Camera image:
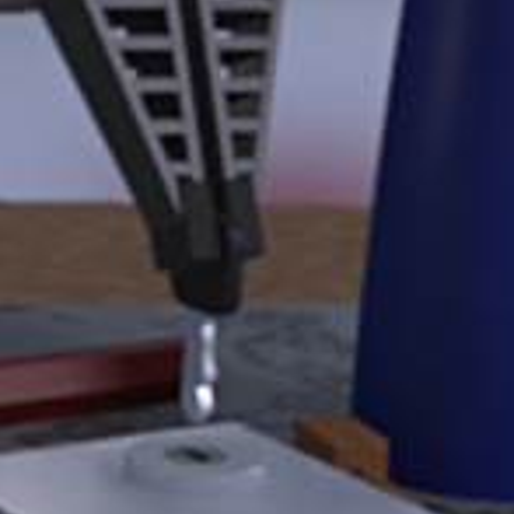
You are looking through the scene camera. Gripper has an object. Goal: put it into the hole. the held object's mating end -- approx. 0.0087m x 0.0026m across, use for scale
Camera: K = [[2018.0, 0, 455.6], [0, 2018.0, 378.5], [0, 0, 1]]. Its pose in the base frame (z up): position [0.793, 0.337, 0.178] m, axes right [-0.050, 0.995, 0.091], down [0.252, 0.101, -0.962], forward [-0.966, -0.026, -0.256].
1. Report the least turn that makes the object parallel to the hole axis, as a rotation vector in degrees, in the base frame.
[0, 0, 0]

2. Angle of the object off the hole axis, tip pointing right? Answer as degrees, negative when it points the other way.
0

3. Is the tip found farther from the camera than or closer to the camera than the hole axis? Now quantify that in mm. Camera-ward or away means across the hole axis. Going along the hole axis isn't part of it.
Hard to tell from this view: somewhere between 6.0 mm closer and 5.0 mm farther. A closer look or another angle would help.

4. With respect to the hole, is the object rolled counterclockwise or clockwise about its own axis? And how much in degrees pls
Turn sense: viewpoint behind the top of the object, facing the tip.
Hard to tell from this view: somewhere between 27 degrees clockwise and 14 degrees counterclockwise. A closer look or another angle would help.

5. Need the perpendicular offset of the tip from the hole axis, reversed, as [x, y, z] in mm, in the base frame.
[0.0, 0.1, 0.0]
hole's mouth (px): (195, 455)
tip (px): (196, 419)
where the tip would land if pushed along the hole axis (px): (194, 455)
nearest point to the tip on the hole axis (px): (197, 419)
